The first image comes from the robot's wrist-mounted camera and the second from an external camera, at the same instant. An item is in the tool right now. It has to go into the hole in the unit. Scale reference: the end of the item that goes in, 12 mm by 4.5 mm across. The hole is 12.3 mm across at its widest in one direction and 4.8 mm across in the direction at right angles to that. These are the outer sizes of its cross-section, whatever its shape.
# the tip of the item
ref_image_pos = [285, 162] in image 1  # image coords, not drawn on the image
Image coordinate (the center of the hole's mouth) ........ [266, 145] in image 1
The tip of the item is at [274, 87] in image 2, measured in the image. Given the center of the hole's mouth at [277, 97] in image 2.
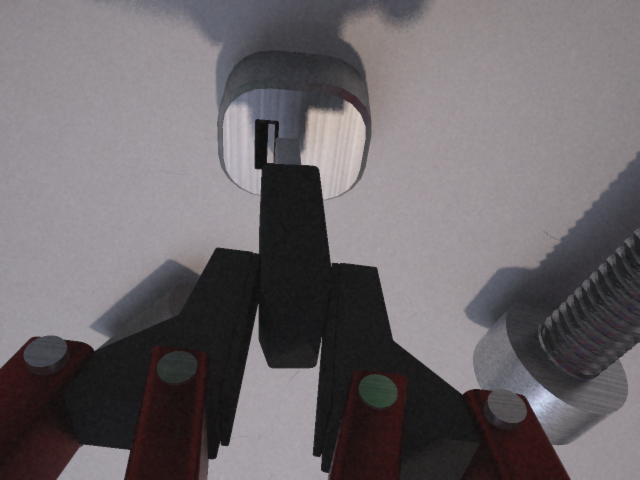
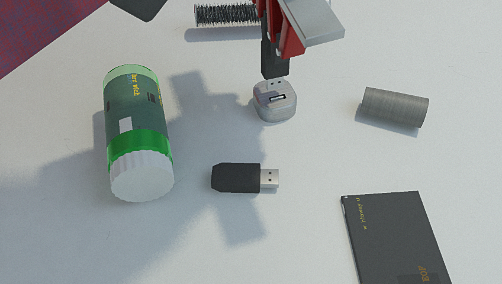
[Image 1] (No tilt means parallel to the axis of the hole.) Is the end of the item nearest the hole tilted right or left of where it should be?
left

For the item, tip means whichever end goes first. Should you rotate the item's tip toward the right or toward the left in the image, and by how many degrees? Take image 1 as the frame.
Toward the right, 5°

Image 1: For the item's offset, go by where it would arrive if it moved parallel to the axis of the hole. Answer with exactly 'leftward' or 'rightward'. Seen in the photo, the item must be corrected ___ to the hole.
leftward

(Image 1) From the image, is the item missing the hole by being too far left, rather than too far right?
No

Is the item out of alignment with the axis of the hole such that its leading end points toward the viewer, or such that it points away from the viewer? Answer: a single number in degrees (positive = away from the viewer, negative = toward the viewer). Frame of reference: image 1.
-1

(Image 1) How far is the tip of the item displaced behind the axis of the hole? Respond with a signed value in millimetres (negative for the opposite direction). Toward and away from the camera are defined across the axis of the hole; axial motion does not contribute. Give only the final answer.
-1

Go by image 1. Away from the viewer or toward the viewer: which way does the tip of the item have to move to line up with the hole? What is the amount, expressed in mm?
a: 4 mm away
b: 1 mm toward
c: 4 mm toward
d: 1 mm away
d
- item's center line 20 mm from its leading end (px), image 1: [289, 232]
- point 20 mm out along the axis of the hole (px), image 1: [257, 206]
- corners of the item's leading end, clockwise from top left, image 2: [265, 87], [281, 83], [283, 87], [267, 90]
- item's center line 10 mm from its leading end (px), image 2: [274, 76]
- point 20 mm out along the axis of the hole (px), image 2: [278, 77]
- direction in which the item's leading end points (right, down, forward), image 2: [0.01, 0.69, 0.72]
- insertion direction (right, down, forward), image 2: [0.00, 0.63, 0.78]
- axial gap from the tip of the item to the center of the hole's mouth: 7 mm
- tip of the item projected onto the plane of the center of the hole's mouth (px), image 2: [274, 94]
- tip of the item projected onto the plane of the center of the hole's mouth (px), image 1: [287, 143]

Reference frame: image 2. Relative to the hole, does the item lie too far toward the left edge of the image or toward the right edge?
It lies too far toward the left edge.

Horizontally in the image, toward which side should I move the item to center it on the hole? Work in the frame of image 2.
The right.
